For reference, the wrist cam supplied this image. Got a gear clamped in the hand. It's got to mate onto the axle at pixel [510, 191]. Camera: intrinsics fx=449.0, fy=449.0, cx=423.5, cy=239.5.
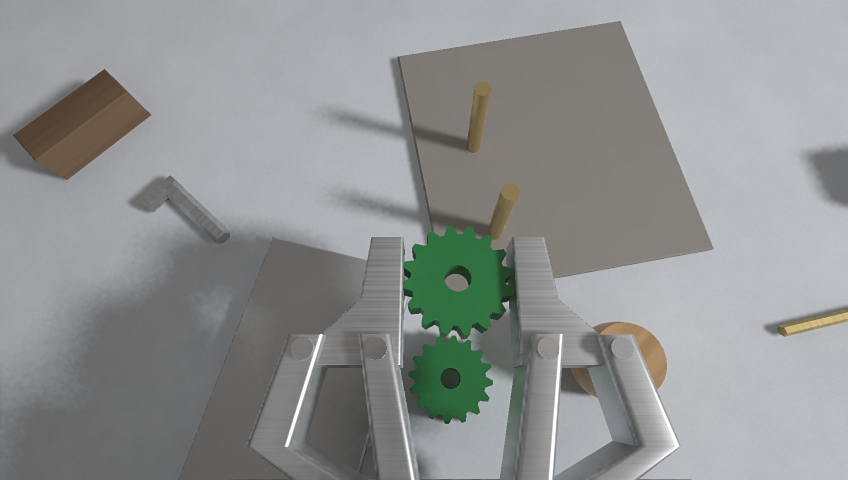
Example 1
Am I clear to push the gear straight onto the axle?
Not yet. Shift the gear 6 mm to the right and 32 mm further from the camera. Then slide it straight on.

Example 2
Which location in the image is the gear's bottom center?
[455, 286]

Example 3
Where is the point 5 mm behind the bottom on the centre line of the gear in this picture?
[457, 281]

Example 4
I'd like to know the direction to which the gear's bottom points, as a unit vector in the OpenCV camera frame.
[0.00, 0.33, 0.94]

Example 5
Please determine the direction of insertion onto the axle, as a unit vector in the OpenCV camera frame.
[0.02, 0.32, 0.95]

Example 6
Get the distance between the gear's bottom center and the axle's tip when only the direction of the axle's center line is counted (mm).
6 mm

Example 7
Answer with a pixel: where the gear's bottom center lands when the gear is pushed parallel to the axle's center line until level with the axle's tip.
[454, 291]
